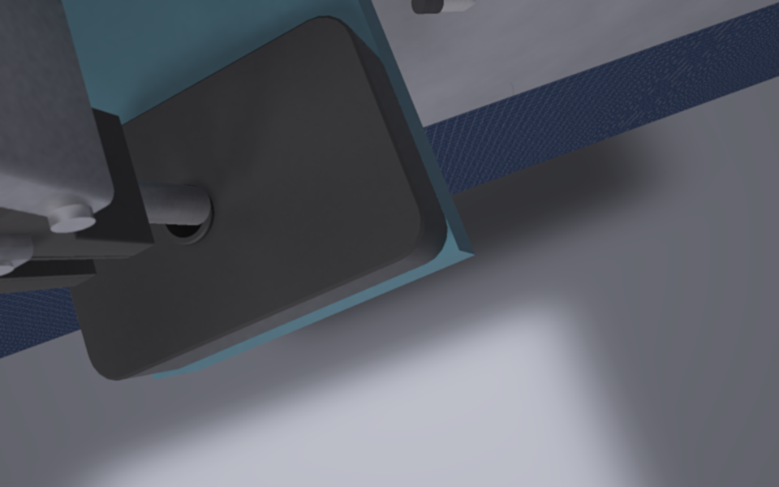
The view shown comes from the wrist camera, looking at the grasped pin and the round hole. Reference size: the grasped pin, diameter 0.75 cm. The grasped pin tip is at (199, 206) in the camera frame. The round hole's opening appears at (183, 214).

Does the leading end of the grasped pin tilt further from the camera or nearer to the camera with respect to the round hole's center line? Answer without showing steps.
Nearer
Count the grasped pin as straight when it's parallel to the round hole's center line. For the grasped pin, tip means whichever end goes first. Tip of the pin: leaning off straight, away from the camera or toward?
Toward
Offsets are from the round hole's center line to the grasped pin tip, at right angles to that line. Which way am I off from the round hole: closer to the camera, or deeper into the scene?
Closer to the camera.
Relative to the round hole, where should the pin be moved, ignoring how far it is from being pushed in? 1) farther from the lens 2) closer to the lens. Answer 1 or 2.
1
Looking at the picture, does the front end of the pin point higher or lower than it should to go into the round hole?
higher
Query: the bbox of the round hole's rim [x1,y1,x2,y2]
[164, 191, 204, 237]
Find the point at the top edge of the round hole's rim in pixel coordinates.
(188, 191)
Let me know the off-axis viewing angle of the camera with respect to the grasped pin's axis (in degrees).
42°
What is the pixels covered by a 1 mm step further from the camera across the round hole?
4.0
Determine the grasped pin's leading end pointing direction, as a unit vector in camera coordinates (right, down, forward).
[0.45, 0.00, 0.90]
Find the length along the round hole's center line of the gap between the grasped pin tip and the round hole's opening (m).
0.0061 m
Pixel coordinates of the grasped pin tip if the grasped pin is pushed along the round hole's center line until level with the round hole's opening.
(216, 209)
